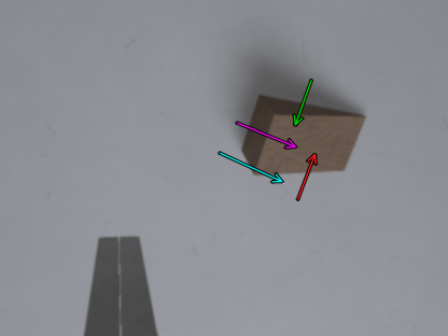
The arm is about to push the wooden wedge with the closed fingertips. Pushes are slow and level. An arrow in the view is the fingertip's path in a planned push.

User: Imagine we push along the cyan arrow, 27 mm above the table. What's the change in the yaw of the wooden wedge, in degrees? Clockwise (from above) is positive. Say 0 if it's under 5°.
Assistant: -36

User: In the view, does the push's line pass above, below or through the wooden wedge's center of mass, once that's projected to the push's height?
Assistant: Below it

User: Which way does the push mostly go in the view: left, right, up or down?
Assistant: right

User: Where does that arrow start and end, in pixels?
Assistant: From (219, 153) to (281, 181)
